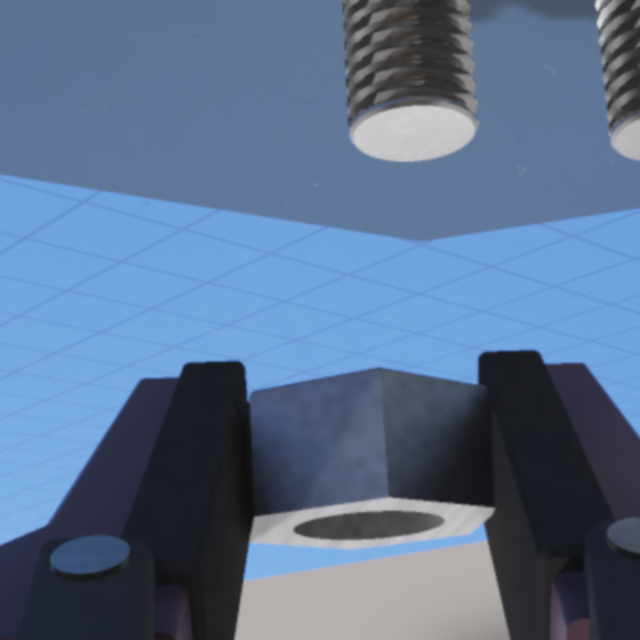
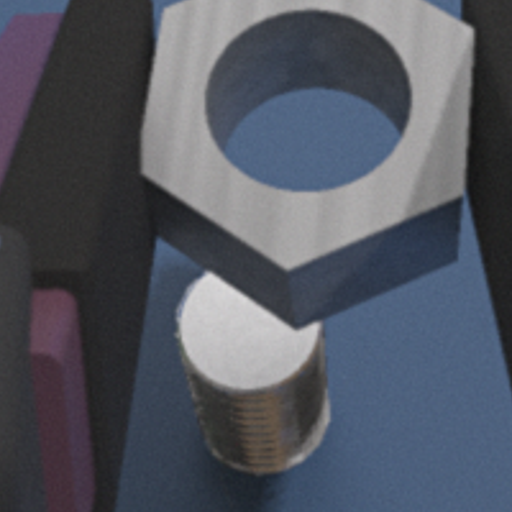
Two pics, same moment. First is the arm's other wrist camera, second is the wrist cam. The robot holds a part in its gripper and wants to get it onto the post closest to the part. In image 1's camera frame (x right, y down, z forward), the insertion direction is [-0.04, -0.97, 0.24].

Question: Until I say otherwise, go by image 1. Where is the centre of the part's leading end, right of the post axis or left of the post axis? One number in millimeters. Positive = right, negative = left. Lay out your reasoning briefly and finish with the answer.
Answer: Leading end at (361, 407), post at (413, 134)
Gap along the axis ≈ 24.8 mm
Pushed straight on, it lands at (348, 136)
Its miss has a component of 65.4 px left
Scale that way ≈ 11.21 px/mm
Offset = 65.4 / 11.21 = 5.8 mm
Answer: -5.8

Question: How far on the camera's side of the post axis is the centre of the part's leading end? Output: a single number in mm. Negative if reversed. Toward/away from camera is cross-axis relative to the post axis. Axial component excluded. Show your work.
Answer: Image 1: leading end at (361, 407), post at (413, 134)
Image 2: leading end at (315, 172), post at (249, 322)
Let g be the gap along the axis, d the offset away from image 1's camera, and s the offset to the right in image 1
s ≈ -5.8 mm
In image 1 it looks 22.0 mm out along the axis: 0.9 g + 0.44 d + 0.01 s = 22.0
In image 2 it looks 8.9 mm out along the axis: 0.4 g + 0.91 d + 0.09 s = 8.9
Solving: g = 24.8 mm, d = -0.5 mm
Answer: 0.5

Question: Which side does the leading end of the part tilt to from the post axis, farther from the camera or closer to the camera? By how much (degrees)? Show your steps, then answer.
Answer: If it were straight, the part would be seen about 76° from end-on
It's seen about 74° from end-on
Its back end leans 76 - 74 = 2° closer to the camera, so its leading end points farther from the camera
Answer: farther, 2°

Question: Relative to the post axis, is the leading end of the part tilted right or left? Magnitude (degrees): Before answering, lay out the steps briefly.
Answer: Leading end at (361, 407)
10 mm back along its center line: (368, 523)
If it were straight, that would be at (367, 524)
The difference has a component of 2.0 px right
At about 12.16 px/mm, that's 2.0 / 12.16 = 0.2 mm
Its back end leans asin(0.2 / 10) = 1° that way, so its leading end points left
Answer: left, 1°
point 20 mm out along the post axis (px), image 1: (427, 349)
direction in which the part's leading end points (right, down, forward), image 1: [-0.06, -0.96, 0.28]
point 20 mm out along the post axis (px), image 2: (231, 206)
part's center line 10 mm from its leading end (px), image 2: (308, 99)
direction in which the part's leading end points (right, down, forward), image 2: [0.06, 0.50, 0.86]
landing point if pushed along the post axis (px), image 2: (323, 323)
